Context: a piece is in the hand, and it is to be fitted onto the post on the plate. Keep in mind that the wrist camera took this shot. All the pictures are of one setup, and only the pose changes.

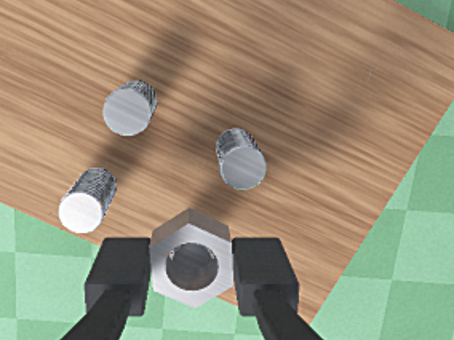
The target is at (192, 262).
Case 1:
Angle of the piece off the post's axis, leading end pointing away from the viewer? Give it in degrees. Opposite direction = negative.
0
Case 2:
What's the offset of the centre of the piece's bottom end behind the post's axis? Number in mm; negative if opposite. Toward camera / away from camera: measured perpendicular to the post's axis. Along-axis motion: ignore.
-4.6
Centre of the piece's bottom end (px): (191, 247)
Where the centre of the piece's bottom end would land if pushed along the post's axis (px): (191, 243)

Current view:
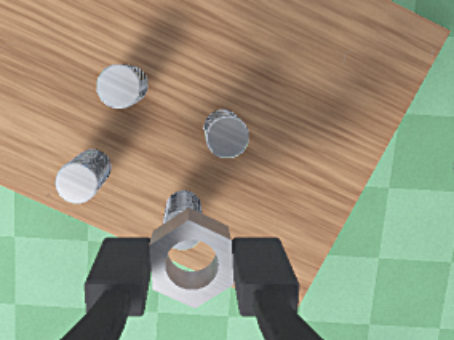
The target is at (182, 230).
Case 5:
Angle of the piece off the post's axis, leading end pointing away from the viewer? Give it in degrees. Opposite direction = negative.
0
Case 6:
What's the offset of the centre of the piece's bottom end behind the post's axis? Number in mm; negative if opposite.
0.8
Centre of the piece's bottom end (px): (191, 248)
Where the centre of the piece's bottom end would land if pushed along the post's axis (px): (191, 234)

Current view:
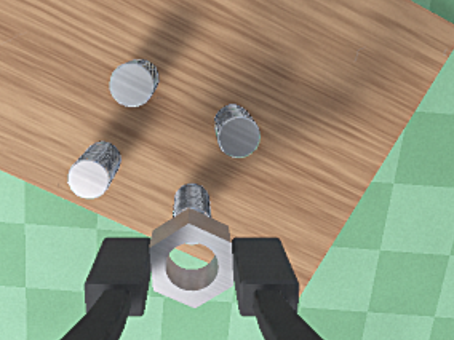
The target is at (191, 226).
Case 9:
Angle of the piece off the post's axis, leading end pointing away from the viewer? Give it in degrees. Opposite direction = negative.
0
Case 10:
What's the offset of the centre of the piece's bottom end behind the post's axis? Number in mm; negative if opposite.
0.0
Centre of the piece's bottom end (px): (191, 247)
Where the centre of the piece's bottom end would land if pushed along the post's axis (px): (191, 226)

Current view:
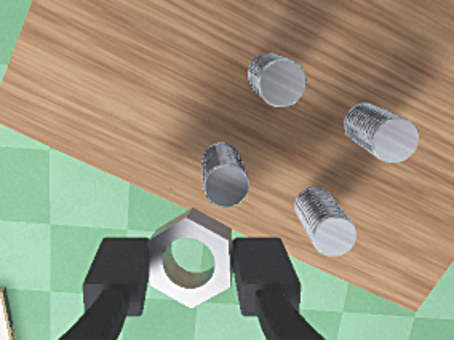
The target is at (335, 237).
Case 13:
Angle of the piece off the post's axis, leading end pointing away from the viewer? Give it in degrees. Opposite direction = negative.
11
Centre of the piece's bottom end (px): (195, 248)
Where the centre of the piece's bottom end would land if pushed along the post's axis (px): (195, 244)

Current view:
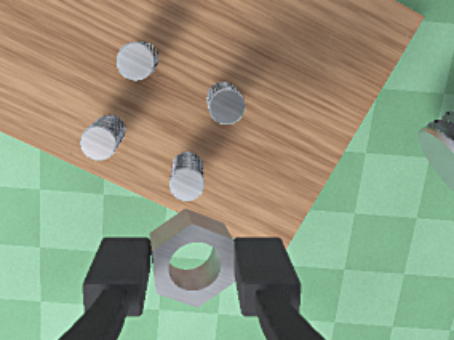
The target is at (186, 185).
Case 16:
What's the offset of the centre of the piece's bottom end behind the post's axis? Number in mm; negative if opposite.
4.0
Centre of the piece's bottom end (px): (188, 247)
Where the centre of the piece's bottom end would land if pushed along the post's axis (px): (189, 199)

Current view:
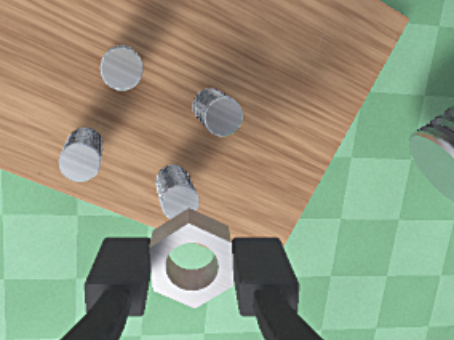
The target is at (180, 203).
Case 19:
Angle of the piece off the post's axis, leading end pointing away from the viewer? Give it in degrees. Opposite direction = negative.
3
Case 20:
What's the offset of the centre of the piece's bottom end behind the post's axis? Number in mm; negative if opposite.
2.9
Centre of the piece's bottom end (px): (191, 247)
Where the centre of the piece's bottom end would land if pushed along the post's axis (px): (181, 215)

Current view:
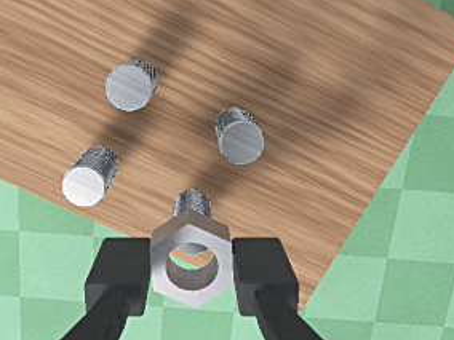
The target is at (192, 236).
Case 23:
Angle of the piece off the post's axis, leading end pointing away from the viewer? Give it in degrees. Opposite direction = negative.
0
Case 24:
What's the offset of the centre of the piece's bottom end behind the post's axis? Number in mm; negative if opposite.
0.0
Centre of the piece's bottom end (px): (191, 247)
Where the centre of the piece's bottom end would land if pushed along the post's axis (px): (191, 235)

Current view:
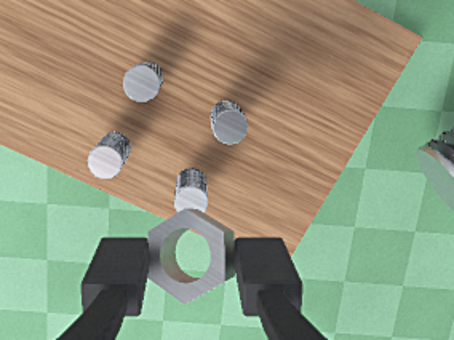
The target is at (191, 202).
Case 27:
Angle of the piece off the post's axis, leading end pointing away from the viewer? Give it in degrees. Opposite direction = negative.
24
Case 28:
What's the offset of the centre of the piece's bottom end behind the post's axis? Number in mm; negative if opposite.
-0.8
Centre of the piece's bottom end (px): (198, 252)
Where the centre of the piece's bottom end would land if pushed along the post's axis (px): (196, 199)
